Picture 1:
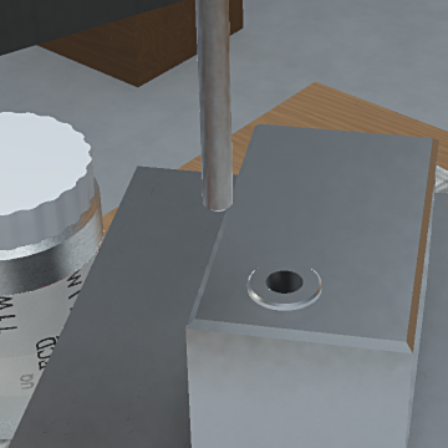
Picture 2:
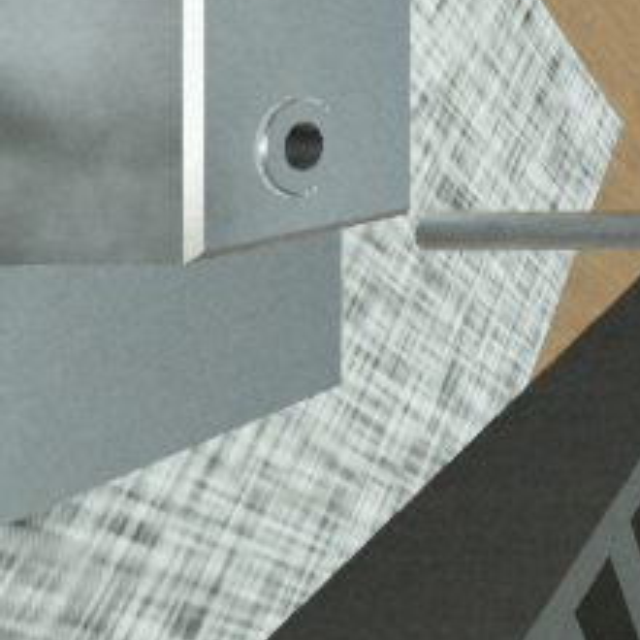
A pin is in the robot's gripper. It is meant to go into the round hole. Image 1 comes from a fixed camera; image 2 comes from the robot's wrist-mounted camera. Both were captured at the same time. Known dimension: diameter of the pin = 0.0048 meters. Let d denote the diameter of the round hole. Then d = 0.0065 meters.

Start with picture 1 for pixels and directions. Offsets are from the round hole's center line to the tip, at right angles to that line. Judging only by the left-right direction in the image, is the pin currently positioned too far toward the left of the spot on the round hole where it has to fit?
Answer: Yes
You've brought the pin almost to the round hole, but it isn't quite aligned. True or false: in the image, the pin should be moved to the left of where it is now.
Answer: False
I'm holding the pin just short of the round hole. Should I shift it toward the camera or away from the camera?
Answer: I should shift it away from the camera.
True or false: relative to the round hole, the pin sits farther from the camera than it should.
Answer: False
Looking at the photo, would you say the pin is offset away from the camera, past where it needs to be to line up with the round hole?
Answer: No
